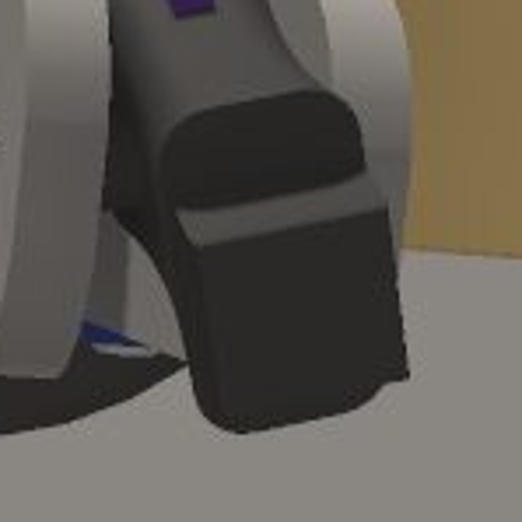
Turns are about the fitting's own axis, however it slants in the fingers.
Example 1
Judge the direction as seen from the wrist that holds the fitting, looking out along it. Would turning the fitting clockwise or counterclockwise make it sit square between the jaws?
Counterclockwise
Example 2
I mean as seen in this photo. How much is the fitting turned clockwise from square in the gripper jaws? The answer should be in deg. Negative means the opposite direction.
-17
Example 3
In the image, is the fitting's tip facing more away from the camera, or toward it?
Toward
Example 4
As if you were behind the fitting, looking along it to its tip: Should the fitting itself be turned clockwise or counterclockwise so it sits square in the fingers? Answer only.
Counterclockwise
